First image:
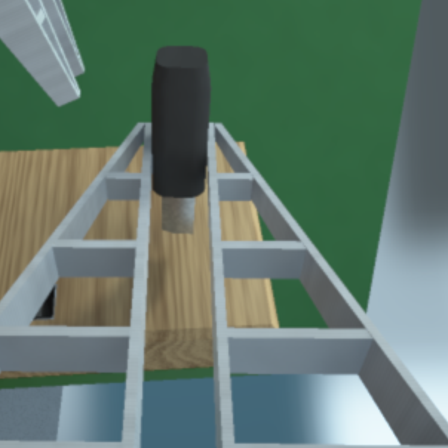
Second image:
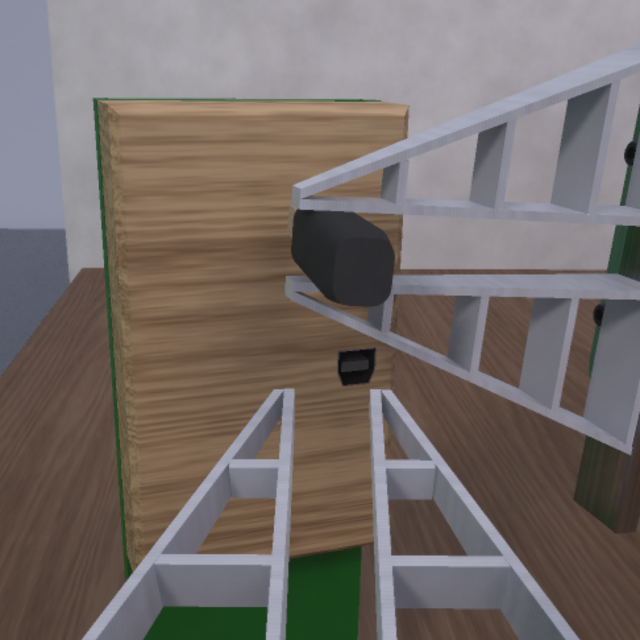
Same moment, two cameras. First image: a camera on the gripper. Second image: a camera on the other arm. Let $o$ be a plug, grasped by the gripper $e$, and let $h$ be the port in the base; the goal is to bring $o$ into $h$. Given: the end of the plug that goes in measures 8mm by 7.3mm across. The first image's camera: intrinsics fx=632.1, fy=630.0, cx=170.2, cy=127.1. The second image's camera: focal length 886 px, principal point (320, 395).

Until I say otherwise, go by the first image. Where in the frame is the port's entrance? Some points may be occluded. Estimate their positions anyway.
(37, 302)
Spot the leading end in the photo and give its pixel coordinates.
(177, 222)
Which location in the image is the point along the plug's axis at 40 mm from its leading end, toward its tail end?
(181, 75)
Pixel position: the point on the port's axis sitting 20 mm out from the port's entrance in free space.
(22, 251)
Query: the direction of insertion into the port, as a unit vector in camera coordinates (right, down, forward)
[0.00, 0.71, 0.70]
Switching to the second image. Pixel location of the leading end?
(308, 225)
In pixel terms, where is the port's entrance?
(356, 367)
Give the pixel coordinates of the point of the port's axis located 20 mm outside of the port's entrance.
(395, 399)
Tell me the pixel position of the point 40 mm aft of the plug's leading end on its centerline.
(356, 266)
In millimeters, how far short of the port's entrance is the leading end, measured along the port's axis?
8 mm
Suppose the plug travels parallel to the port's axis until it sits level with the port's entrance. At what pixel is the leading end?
(294, 218)
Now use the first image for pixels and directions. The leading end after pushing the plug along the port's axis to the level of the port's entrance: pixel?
(177, 242)
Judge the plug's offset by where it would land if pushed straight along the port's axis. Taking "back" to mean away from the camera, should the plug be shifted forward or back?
forward
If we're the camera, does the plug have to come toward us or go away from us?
toward us
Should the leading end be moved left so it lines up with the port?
yes
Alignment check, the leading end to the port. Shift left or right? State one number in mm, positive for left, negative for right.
+34
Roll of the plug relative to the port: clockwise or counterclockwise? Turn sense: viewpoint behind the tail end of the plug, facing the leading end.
clockwise
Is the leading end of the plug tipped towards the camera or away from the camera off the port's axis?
towards
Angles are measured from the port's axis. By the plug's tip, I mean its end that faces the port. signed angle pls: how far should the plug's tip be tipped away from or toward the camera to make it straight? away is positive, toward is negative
+9°
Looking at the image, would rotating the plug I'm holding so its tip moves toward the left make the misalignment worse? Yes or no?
Yes
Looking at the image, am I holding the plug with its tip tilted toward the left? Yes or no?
Yes
